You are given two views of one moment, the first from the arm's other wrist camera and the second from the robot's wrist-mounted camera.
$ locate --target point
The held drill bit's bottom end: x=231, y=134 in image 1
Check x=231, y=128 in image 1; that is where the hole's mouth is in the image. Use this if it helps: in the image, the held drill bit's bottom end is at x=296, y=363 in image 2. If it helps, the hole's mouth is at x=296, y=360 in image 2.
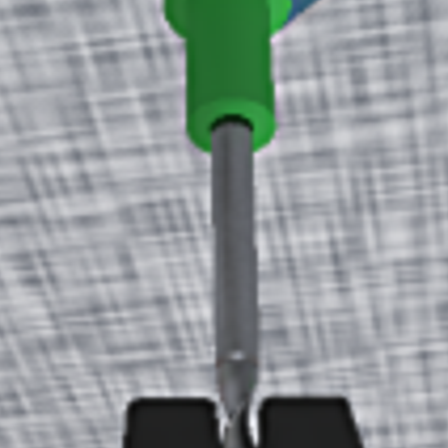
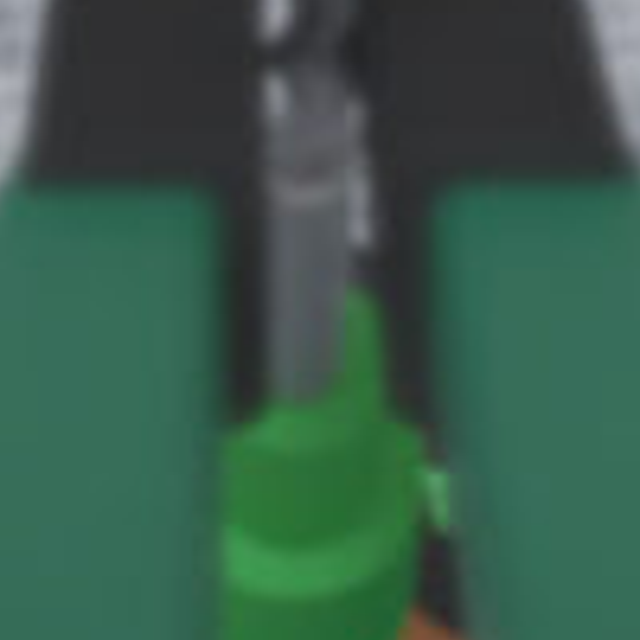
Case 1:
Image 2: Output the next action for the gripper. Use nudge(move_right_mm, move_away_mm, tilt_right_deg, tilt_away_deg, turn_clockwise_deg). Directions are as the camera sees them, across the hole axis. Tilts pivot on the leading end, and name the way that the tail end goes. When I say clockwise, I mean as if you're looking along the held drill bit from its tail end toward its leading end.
nudge(0.0, 0.5, -1, 1, 0)
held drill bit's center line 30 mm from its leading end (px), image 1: x=239, y=417
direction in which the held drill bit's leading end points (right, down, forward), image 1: [-0.02, -0.83, 0.56]
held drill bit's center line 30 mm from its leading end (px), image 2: x=309, y=105
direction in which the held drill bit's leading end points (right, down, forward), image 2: [0.01, 0.45, 0.89]
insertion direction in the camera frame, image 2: [0.02, 0.47, 0.88]
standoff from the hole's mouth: 1 mm
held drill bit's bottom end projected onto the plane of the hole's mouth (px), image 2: x=296, y=372
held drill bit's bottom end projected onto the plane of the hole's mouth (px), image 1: x=231, y=124
